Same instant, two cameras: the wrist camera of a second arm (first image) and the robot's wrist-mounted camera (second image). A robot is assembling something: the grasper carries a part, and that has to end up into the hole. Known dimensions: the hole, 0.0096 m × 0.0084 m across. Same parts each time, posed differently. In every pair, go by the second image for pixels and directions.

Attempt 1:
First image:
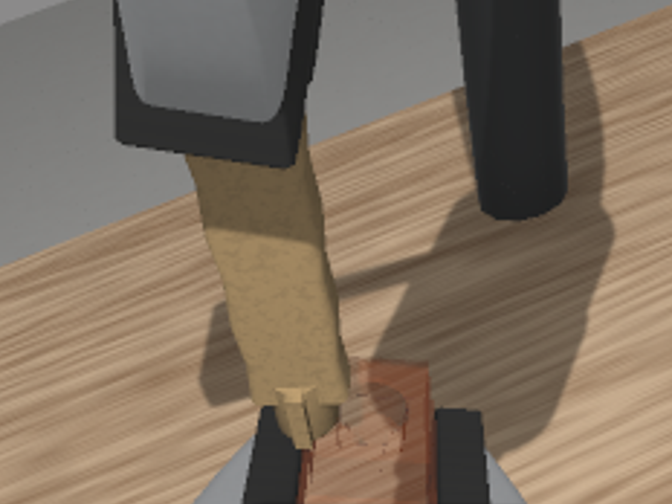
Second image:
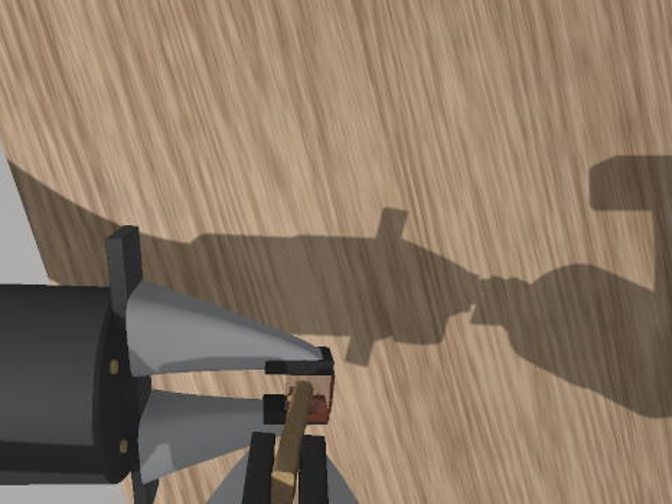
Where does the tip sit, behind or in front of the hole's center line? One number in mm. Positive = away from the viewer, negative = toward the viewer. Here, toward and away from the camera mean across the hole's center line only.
-7.7
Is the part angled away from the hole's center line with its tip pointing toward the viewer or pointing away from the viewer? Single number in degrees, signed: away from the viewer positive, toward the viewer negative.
+8
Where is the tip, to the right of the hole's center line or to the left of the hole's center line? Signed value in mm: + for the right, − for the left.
-2.1
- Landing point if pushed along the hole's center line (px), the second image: (303, 388)
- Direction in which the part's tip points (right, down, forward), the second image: [0.11, -0.27, 0.96]
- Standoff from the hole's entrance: 0.7 mm

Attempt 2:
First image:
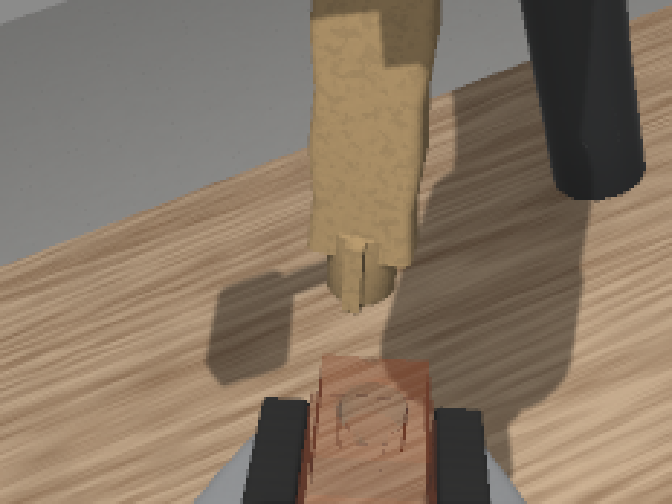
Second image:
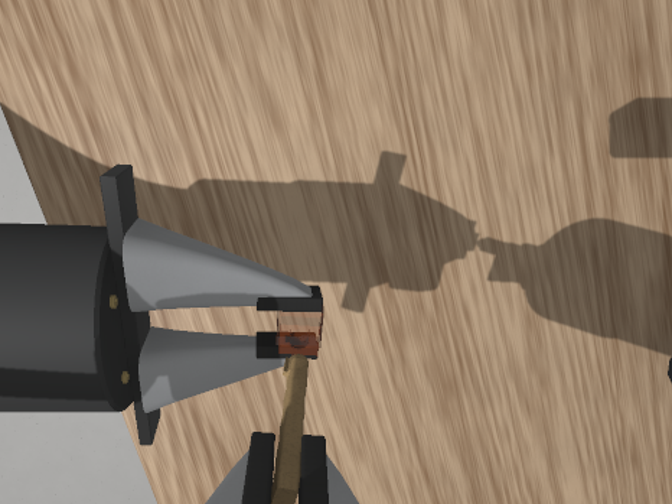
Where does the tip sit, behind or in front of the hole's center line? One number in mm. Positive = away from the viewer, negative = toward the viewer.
-2.3
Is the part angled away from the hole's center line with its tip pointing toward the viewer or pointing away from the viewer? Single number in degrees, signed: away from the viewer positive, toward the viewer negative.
0
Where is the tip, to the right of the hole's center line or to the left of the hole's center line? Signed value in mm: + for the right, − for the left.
-0.1
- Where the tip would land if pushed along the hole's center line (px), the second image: (299, 335)
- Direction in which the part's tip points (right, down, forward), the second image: [0.07, -0.49, 0.87]
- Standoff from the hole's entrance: 19.4 mm

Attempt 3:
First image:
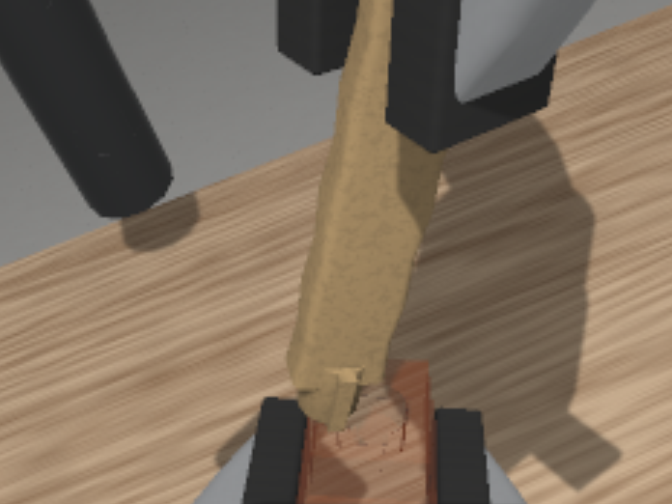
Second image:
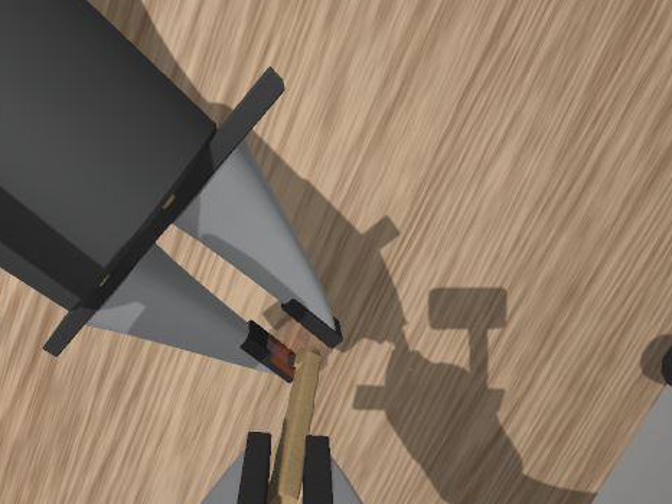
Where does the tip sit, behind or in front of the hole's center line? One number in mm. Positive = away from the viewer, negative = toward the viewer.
-4.0
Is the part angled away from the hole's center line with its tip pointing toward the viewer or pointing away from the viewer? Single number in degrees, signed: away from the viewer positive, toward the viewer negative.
-4
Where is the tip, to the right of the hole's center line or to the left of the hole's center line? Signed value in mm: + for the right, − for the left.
+3.9
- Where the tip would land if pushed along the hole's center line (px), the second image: (310, 353)
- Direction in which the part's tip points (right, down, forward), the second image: [0.15, -0.56, 0.82]
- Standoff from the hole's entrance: 0.7 mm
